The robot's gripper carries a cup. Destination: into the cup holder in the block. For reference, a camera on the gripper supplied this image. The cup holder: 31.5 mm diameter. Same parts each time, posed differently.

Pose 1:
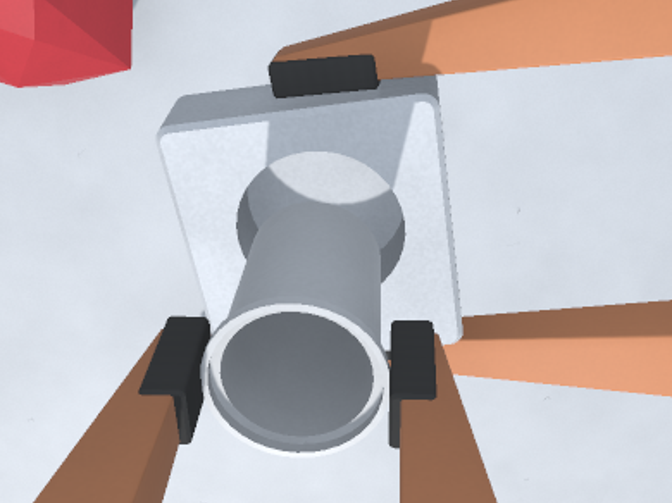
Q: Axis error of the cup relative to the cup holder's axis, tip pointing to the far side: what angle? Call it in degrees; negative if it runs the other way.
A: 0
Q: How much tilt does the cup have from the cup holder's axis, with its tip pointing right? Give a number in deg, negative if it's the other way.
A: 0
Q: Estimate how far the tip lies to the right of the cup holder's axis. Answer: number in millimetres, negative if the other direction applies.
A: 0.0
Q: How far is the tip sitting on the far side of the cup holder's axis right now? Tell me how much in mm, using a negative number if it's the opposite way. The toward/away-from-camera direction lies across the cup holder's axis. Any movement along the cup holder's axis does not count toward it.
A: 0.0
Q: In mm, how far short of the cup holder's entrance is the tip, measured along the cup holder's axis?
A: 11.5 mm

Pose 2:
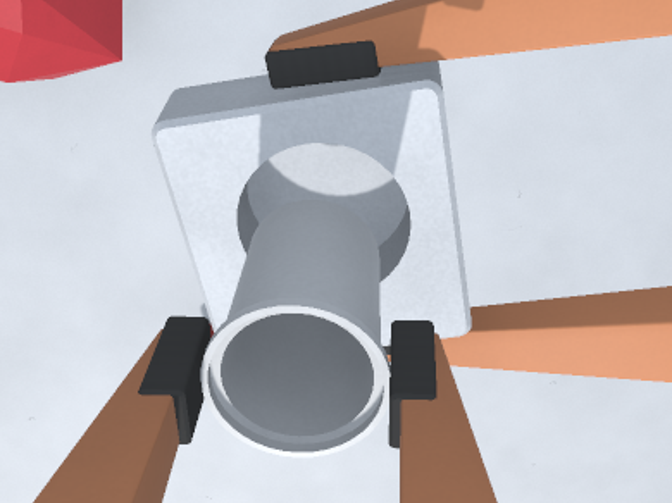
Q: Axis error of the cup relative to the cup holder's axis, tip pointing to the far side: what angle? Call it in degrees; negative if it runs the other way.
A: 0
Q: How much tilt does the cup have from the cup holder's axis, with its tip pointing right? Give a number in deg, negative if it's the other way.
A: 1
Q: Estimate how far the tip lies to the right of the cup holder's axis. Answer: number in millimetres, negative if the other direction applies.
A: -0.9
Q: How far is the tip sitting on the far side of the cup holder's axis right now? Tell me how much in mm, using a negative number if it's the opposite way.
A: 2.6
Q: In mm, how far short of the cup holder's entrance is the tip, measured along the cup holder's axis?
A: 7.9 mm

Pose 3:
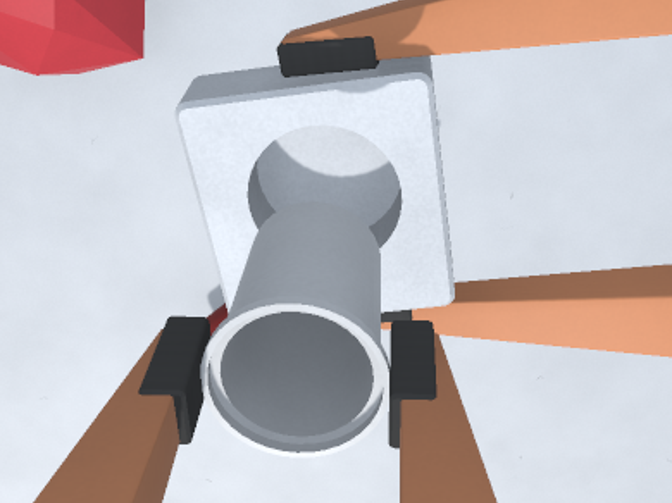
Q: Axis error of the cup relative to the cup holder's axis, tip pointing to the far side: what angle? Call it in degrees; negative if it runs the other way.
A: 0
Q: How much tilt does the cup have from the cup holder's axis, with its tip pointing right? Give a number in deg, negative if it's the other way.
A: 0
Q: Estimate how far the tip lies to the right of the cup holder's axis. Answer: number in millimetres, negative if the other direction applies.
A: 0.3
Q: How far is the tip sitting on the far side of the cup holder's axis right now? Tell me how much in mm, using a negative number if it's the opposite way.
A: -2.1
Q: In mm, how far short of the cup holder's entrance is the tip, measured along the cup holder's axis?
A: 29.7 mm
